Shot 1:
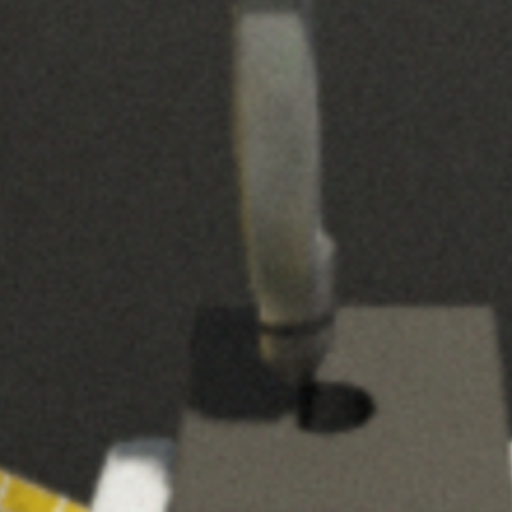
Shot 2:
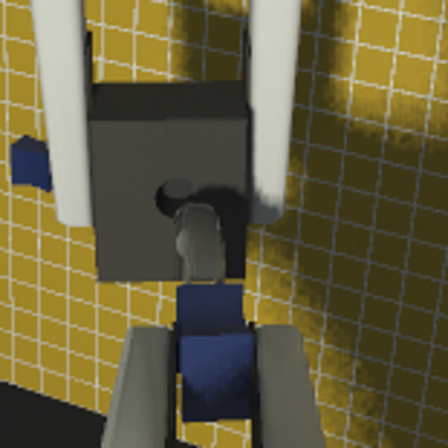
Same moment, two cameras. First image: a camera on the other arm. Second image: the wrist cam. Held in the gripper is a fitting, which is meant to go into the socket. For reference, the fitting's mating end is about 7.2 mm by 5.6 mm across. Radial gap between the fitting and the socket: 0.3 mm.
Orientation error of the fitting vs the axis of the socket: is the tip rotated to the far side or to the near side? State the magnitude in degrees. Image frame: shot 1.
0°
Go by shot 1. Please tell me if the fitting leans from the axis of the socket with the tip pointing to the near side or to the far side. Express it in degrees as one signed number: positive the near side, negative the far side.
0
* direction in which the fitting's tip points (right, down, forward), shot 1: [0.04, 0.91, 0.42]
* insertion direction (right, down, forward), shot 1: [0.00, 0.90, 0.43]
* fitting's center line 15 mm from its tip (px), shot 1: [283, 201]
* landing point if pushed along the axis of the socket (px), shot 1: [293, 400]
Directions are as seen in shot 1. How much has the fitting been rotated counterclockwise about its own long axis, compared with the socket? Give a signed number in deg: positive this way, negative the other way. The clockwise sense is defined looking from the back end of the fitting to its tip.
0
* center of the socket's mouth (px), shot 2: [178, 198]
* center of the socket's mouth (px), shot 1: [326, 406]
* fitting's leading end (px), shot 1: [293, 372]
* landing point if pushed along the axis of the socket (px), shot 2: [194, 203]
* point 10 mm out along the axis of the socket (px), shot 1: [326, 295]
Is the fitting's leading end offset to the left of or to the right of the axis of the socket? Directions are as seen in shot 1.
left
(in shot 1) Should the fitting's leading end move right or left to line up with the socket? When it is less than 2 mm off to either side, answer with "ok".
right
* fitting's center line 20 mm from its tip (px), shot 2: [202, 271]
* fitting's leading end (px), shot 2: [194, 210]
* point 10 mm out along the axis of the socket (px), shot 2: [179, 227]
